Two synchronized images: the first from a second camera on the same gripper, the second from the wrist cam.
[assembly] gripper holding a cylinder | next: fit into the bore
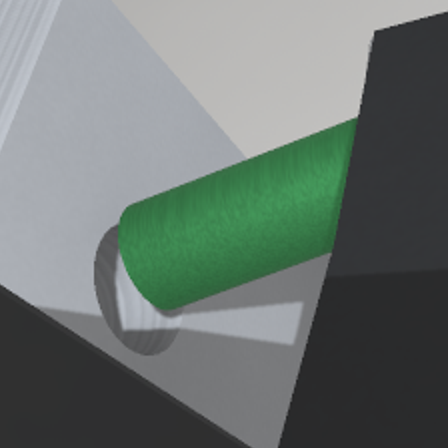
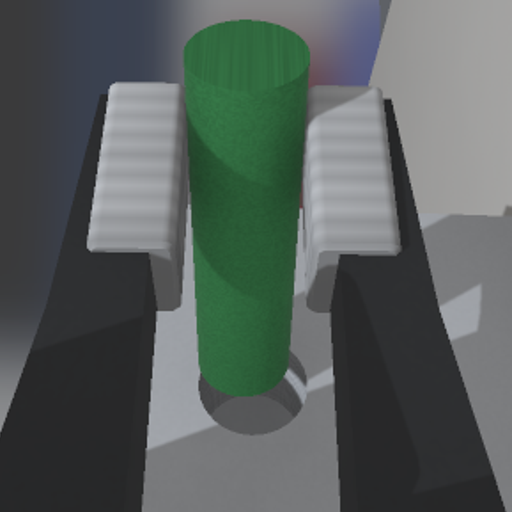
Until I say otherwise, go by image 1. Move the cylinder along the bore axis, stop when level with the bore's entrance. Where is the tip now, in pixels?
x=138, y=261

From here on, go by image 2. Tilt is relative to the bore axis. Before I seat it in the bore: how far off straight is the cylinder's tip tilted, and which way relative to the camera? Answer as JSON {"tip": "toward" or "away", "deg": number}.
{"tip": "toward", "deg": 6}

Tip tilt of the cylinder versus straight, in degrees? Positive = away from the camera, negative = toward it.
-6°

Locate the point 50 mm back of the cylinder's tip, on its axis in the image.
x=246, y=69

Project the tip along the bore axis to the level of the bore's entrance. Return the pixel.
x=243, y=366

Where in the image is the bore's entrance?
x=253, y=383

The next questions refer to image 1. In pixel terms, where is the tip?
x=155, y=256

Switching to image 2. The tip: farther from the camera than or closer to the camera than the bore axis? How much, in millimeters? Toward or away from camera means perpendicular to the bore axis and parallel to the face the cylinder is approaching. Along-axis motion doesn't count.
farther, 3 mm

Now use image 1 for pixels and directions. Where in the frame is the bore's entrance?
x=141, y=288

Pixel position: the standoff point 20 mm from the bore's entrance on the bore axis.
x=295, y=245

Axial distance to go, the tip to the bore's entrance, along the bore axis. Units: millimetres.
2 mm

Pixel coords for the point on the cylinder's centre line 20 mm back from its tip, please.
x=309, y=198

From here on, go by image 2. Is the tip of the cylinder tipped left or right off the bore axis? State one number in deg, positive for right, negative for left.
0

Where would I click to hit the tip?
x=243, y=357
